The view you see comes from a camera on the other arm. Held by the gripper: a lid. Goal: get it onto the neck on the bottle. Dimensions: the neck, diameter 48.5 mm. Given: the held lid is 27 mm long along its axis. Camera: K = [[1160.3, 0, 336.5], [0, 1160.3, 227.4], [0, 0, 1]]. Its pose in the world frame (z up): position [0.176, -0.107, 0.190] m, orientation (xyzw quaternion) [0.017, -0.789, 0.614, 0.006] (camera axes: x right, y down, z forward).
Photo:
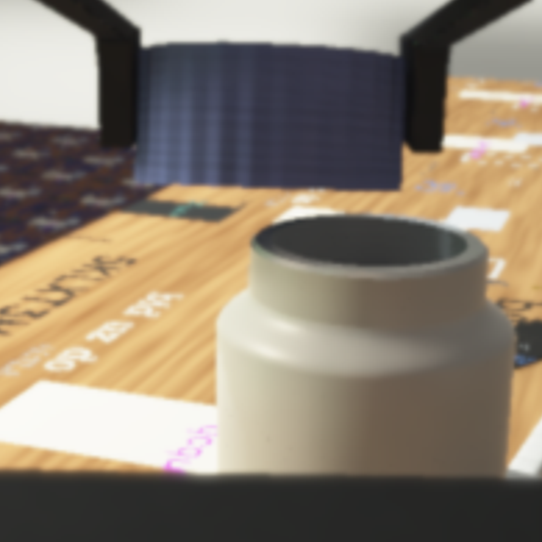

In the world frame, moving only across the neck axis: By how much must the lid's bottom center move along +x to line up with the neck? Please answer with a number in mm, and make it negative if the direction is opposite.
-20.8
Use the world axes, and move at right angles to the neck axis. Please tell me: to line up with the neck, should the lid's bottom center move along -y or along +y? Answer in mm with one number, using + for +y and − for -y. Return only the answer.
4.5
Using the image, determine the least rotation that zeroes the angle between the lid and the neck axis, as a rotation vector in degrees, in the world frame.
[-11, 0, 0]
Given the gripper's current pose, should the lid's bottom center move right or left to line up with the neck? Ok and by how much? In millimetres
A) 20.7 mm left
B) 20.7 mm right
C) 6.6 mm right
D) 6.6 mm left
B
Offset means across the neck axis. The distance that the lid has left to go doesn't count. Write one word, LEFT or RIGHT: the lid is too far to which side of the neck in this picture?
LEFT
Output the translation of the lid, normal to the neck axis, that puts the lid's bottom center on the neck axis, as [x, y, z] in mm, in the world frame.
[-20.8, 4.5, 0.0]
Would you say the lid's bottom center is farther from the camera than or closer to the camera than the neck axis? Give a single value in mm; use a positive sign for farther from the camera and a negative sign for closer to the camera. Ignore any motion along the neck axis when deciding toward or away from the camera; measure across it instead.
5.0
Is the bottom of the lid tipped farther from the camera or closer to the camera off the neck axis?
closer
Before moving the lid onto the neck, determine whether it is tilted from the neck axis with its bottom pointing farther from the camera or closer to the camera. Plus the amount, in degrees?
closer, 11°
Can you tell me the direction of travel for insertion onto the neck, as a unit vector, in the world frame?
[0.00, 0.00, -1.00]
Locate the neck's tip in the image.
(369, 239)
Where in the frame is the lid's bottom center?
(269, 186)
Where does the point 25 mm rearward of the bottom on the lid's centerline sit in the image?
(273, 63)
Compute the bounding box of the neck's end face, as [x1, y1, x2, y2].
[255, 212, 484, 272]
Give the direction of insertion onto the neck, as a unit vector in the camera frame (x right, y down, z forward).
[-0.03, 0.97, 0.24]
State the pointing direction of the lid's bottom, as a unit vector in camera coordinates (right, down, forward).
[-0.03, 1.00, 0.05]
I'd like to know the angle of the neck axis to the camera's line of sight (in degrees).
75°
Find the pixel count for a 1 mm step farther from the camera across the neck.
1.3
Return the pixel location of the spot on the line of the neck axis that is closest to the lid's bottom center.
(371, 194)
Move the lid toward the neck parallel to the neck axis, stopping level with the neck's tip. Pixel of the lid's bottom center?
(268, 230)
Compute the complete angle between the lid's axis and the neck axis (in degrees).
11°
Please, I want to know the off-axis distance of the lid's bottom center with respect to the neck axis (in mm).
21.3 mm
